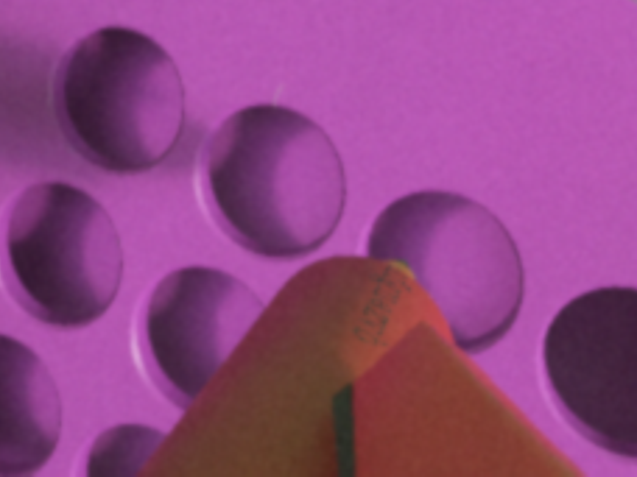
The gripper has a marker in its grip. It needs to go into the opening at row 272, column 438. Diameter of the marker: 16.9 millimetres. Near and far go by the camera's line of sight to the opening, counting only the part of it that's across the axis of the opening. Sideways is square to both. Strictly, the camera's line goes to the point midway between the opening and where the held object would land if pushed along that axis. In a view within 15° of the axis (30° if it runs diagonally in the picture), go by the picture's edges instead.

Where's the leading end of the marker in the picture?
(401, 267)

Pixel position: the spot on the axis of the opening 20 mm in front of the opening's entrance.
(408, 337)

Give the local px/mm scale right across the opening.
8.4

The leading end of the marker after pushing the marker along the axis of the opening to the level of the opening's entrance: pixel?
(436, 202)

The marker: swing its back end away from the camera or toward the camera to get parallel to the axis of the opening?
Away

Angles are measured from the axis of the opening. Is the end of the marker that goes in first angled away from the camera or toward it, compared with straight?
away

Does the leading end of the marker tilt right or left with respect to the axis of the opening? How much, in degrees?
1 degree left

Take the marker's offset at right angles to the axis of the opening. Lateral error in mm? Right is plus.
-4 mm

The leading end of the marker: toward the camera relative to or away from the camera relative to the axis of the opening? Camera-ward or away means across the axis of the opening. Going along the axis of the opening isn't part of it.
Toward

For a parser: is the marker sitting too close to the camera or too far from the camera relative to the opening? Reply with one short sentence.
It is too close to the camera.
